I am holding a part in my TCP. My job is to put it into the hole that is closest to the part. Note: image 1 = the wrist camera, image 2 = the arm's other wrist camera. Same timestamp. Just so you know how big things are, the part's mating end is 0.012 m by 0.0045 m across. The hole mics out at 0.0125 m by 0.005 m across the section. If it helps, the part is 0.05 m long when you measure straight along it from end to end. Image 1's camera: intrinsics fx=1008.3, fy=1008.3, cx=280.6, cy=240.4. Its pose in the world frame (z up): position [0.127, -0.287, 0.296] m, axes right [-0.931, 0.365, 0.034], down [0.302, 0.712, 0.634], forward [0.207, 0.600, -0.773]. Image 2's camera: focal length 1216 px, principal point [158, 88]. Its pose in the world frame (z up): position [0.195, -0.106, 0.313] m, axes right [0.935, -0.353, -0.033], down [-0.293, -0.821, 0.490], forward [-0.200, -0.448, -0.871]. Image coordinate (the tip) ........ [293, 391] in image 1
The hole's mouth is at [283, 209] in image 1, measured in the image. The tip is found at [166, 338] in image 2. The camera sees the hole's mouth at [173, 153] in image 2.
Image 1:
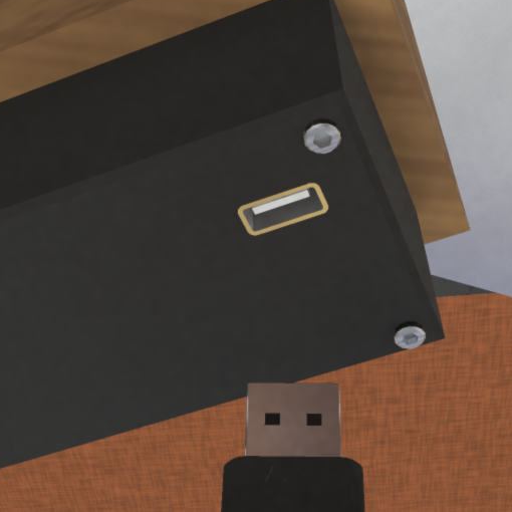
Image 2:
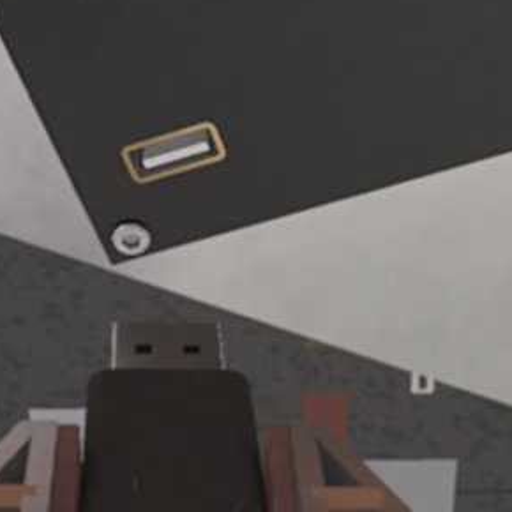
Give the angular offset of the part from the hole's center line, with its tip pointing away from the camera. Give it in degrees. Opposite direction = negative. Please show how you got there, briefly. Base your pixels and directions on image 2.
If it were straight, the part would be seen about 41° from end-on
It's seen about 32° from end-on
Its back end leans 41 - 32 = 9° toward the camera, so its tip points away from the camera
Answer: 9
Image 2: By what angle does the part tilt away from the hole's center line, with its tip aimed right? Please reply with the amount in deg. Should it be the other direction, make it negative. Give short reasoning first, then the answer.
Tip at [166, 338]
20 mm back along its center line: [170, 449]
If it were straight, that would be at [160, 472]
The difference has a component of 8.5 px right
At about 10.05 px/mm, that's 8.5 / 10.05 = 0.8 mm
Its back end leans asin(0.8 / 20) = 2° that way, so its tip points left
Answer: -2
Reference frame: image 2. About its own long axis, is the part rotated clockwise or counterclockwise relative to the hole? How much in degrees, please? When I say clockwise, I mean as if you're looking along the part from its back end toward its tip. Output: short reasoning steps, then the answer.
Across its tip, its midline runs from [113, 338] to [218, 338]
Matched to the hole, that would run from [117, 354] to [215, 322]
So it's rolled about 21° clockwise
Answer: clockwise, 21 degrees
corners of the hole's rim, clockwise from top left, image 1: [241, 210], [313, 185], [324, 208], [253, 232]
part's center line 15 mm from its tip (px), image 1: [292, 494]
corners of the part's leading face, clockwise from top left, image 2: [113, 321], [219, 321], [217, 355], [113, 355]
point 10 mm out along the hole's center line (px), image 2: [171, 192]
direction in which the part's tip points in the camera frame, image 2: [-0.01, -0.36, 0.93]
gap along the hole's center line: 39.4 mm
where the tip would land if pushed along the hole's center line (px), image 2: [173, 153]
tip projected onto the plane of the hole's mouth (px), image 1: [282, 209]
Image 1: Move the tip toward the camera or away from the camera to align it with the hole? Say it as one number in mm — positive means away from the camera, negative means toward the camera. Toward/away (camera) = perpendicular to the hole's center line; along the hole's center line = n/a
0.1
